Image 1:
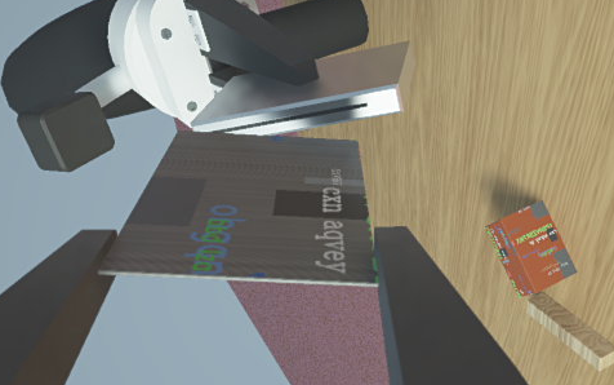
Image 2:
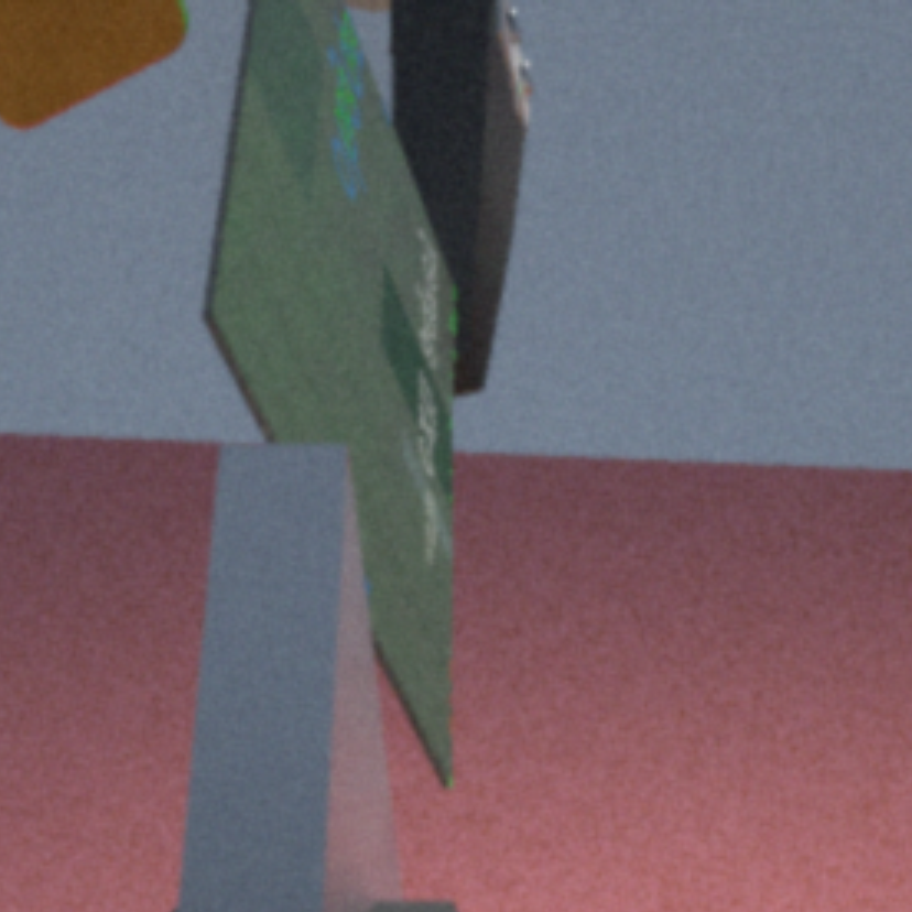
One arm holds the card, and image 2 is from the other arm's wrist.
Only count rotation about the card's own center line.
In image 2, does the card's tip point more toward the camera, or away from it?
Toward
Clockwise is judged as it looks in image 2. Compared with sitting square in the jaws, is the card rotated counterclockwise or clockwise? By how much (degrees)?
3.8° counterclockwise
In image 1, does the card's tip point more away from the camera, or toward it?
Away
